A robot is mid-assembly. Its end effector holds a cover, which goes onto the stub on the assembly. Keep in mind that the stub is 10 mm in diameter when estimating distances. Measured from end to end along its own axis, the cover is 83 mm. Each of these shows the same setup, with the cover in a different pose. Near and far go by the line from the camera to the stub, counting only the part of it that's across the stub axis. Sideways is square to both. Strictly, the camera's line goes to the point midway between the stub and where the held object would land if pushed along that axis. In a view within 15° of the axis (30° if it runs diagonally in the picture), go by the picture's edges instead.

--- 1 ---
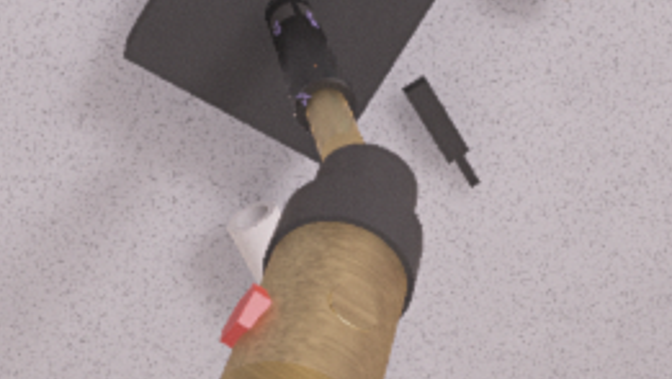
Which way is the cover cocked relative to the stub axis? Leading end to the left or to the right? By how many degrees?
Right, 21 degrees

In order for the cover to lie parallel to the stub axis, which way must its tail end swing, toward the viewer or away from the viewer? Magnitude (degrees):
Toward, 3 degrees

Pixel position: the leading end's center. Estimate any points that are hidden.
(366, 187)

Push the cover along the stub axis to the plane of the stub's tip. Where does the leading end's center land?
(344, 133)

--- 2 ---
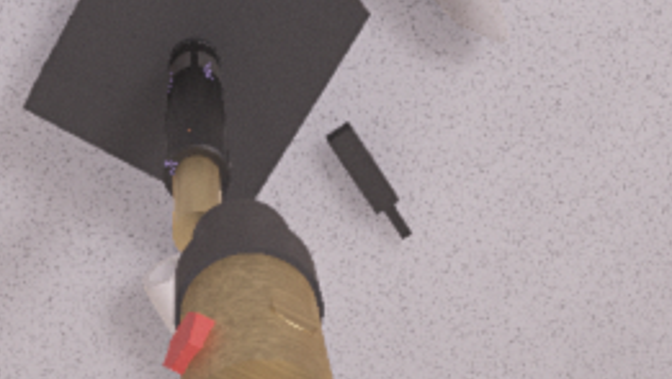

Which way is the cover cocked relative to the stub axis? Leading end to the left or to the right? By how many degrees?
0 degrees

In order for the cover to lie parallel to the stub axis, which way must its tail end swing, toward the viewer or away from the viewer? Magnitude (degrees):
0 degrees

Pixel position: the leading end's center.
(241, 244)

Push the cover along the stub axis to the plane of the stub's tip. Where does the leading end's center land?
(240, 238)

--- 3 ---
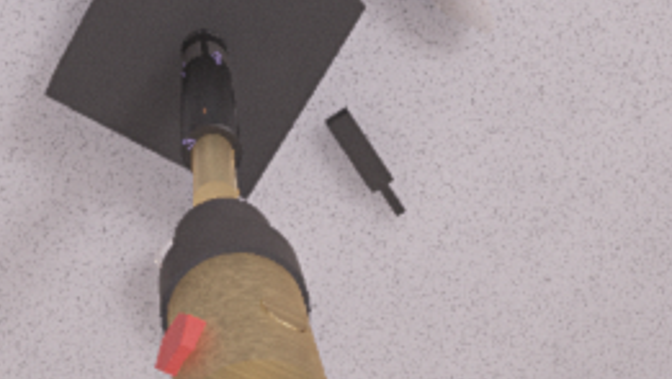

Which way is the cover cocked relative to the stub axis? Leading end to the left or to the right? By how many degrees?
Left, 2 degrees

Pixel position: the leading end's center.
(223, 243)

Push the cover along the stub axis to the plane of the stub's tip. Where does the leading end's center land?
(218, 184)

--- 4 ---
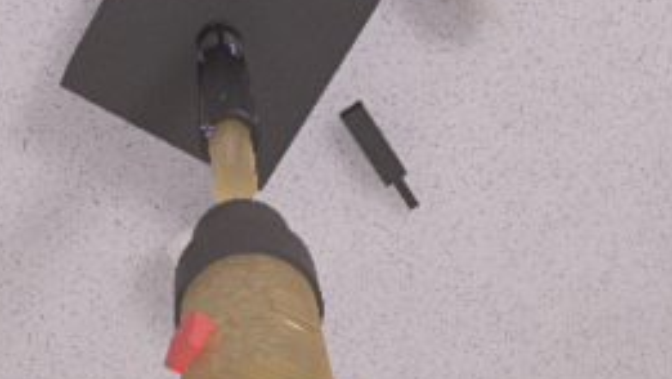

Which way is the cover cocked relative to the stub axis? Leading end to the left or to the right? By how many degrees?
0 degrees

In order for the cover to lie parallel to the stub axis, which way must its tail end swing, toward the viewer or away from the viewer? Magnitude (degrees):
0 degrees

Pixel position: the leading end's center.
(241, 244)

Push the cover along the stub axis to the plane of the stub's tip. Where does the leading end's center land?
(235, 185)

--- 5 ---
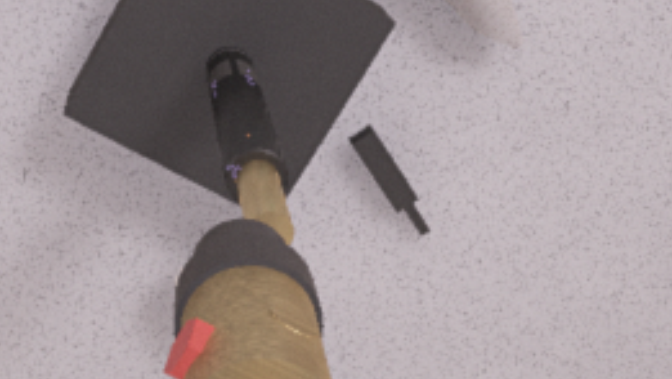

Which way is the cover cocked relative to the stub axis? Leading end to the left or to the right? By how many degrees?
Right, 1 degree

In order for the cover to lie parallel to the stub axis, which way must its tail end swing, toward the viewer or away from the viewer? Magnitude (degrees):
Away, 4 degrees

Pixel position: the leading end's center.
(241, 264)

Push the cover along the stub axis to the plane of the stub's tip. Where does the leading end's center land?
(235, 230)

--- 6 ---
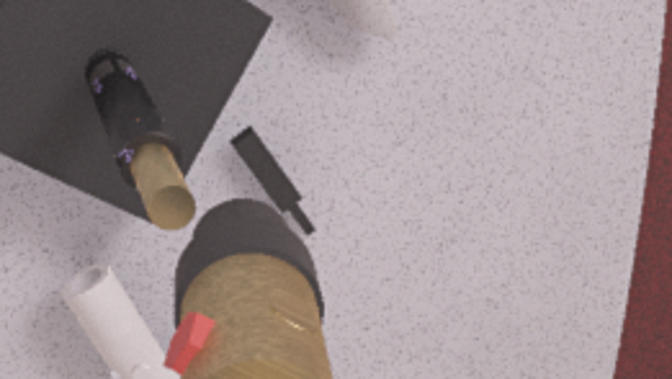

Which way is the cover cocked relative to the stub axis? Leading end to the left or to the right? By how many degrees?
Right, 10 degrees

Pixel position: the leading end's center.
(241, 244)

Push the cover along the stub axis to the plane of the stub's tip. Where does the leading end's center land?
(223, 212)

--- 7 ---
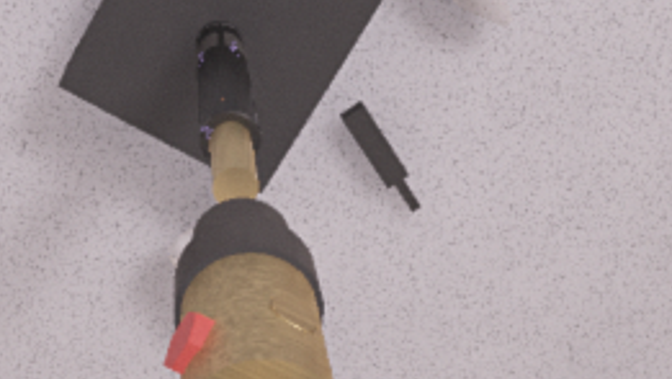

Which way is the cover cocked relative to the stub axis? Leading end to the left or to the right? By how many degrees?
0 degrees

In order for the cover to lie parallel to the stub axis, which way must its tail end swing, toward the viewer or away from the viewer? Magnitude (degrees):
0 degrees

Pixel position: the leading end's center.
(241, 243)

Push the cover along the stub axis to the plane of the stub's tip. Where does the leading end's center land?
(235, 189)

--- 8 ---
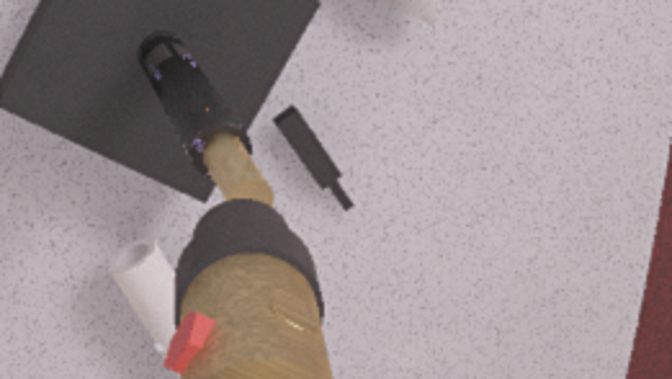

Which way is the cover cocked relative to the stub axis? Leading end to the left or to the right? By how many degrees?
Right, 9 degrees

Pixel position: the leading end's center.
(241, 244)

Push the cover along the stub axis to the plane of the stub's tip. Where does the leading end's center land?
(216, 198)
